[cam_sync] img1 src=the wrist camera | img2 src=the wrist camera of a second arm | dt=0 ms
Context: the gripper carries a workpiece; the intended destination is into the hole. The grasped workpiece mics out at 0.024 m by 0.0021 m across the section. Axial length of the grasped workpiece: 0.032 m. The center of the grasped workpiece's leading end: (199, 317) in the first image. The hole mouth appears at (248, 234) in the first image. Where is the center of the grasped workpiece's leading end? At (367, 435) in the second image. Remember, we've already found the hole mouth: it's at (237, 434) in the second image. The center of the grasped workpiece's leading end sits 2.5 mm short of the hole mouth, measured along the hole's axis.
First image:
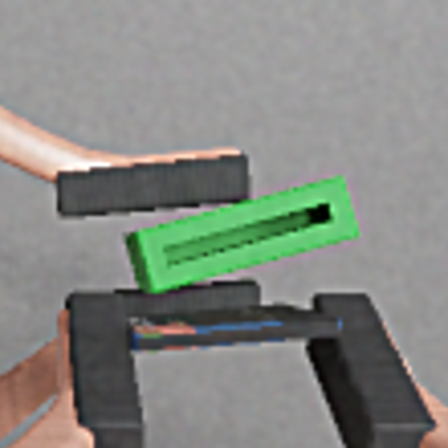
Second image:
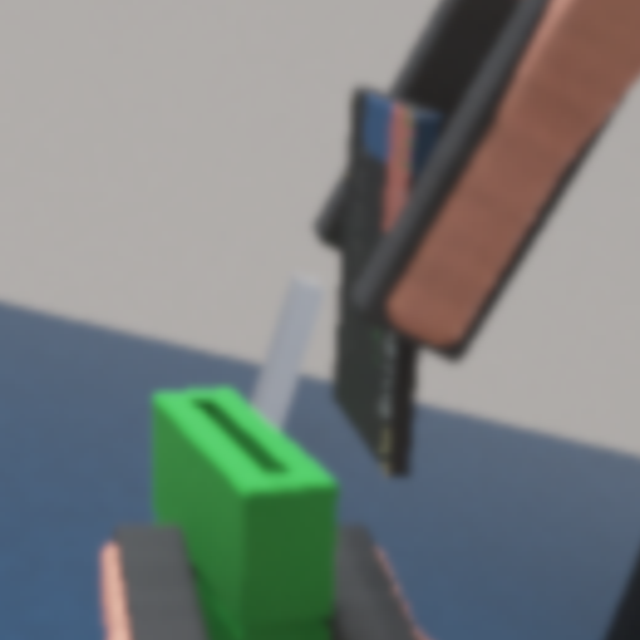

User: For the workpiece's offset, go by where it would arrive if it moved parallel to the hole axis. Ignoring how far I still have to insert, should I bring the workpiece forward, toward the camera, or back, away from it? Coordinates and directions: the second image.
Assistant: I should bring it back.

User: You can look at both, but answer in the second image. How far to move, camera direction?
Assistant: 6.1 mm away from the camera.

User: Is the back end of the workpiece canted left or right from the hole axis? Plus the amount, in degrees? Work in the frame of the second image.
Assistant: right, 1.1°

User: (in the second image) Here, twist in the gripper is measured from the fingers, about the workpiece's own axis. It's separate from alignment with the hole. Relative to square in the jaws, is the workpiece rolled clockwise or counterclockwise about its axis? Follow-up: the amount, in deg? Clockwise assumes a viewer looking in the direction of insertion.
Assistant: counterclockwise, 4.9°

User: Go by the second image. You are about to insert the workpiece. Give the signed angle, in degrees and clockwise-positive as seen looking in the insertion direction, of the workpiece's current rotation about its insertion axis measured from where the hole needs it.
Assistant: +10.6°
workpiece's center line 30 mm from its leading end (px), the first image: (236, 334)
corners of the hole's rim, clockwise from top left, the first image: (162, 247), (328, 202), (333, 221), (168, 266)
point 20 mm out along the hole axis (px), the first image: (276, 231)
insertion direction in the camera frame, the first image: [0.02, 0.04, 1.00]
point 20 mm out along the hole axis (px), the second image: (242, 241)
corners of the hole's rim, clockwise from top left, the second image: (188, 400), (213, 398), (294, 473), (265, 475)
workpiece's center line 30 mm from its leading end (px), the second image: (390, 121)
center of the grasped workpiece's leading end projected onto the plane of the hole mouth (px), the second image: (366, 459)
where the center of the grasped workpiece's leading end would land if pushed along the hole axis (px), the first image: (196, 316)
